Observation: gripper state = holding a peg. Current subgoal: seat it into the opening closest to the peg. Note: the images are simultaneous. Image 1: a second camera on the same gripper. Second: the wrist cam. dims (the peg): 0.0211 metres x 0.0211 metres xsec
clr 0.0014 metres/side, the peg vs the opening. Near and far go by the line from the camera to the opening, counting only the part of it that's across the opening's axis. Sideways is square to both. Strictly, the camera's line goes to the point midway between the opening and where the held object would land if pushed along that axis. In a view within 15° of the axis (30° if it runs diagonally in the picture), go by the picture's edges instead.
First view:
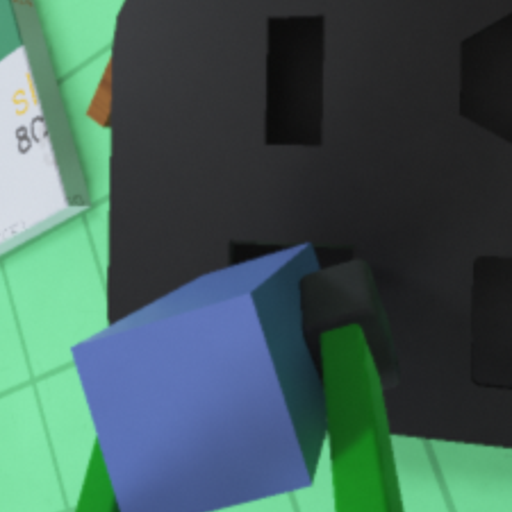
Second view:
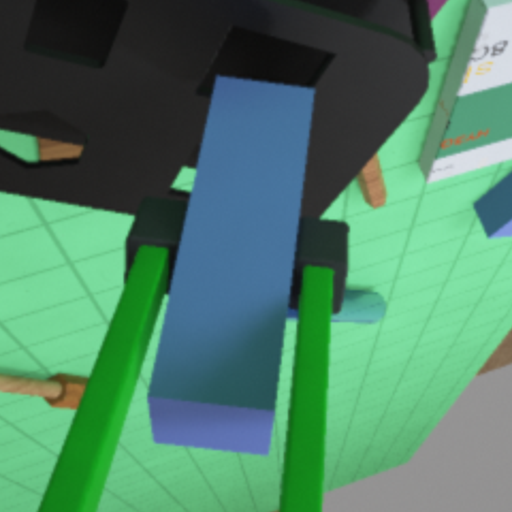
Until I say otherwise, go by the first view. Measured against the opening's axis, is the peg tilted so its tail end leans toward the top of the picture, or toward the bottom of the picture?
Down
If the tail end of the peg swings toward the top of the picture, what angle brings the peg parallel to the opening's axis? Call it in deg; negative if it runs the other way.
4
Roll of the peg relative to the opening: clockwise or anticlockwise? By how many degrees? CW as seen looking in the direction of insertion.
Anticlockwise, 19°
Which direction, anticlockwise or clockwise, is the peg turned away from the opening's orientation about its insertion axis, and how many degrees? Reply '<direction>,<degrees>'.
anticlockwise,19
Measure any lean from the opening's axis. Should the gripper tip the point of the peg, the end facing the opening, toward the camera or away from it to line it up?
Toward the camera
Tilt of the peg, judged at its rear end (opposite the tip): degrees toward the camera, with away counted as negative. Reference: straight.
8°
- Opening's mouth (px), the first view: [289, 307]
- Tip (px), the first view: [274, 313]
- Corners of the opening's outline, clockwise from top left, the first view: [232, 243], [352, 249], [349, 374], [230, 362]
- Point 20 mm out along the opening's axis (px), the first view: [259, 322]
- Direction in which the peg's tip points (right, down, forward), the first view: [0.20, 0.00, 0.98]
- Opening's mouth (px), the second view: [263, 74]
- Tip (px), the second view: [263, 114]
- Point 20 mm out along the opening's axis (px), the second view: [265, 145]
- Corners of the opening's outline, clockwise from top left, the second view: [232, 27], [332, 55], [290, 115], [197, 93]
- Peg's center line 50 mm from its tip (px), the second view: [230, 312]
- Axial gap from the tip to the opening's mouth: 11.5 mm
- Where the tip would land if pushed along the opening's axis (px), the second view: [262, 75]
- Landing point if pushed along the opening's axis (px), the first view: [290, 305]
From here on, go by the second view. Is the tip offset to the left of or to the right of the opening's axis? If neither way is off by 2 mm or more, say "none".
none
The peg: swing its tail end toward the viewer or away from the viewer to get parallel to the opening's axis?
Away
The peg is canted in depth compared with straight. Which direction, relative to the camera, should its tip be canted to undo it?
Toward the camera
